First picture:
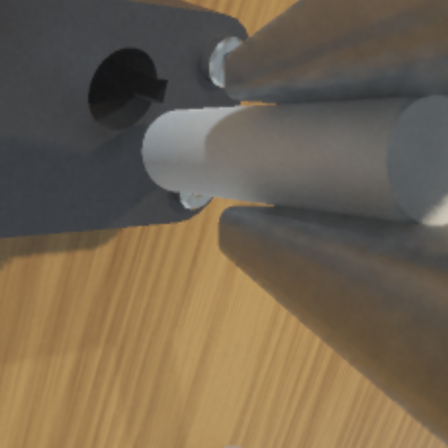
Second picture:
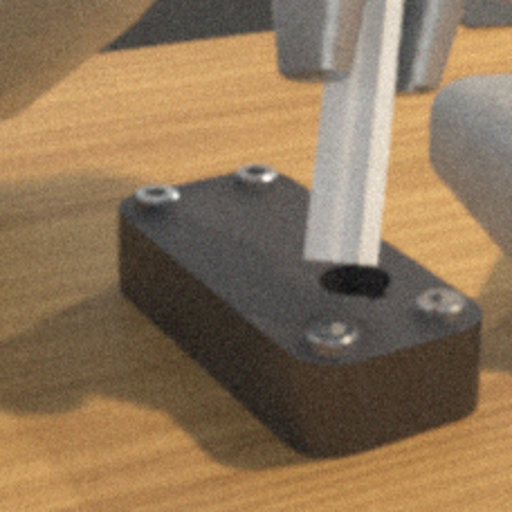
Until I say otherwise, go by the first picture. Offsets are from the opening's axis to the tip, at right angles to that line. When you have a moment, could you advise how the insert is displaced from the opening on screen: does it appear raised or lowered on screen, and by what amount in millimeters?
Lowered, 3.5 mm
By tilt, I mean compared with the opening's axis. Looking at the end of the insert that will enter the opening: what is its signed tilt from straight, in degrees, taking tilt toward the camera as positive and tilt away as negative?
-24°
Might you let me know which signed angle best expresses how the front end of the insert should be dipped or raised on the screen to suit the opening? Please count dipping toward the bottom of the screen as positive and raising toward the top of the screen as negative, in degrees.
-10°
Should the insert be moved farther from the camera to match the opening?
No
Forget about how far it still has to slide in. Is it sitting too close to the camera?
No
